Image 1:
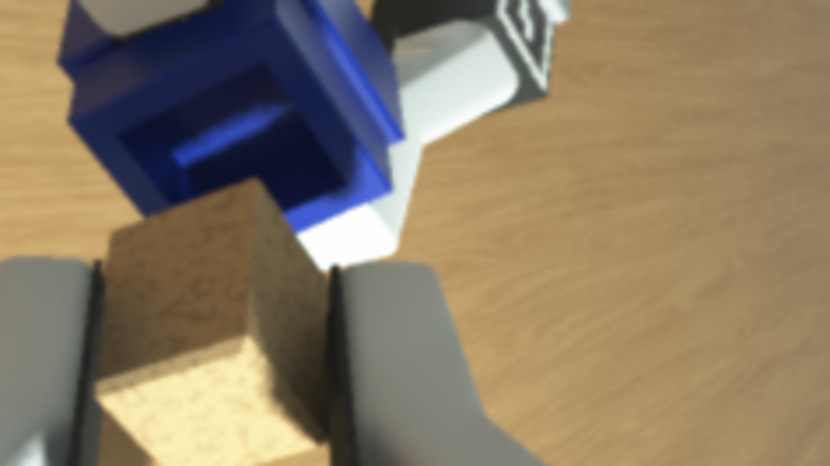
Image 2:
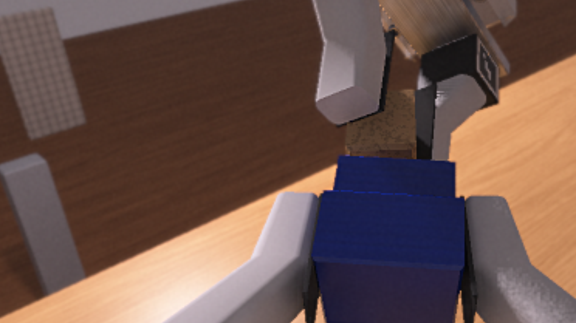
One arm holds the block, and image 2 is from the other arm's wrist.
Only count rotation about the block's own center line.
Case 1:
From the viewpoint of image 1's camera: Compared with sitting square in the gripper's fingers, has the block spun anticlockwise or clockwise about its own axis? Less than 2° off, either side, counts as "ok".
Anticlockwise

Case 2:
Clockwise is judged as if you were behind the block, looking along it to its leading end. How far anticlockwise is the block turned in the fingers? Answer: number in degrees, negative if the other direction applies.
29.9

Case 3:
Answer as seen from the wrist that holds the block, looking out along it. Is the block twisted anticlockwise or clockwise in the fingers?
Anticlockwise
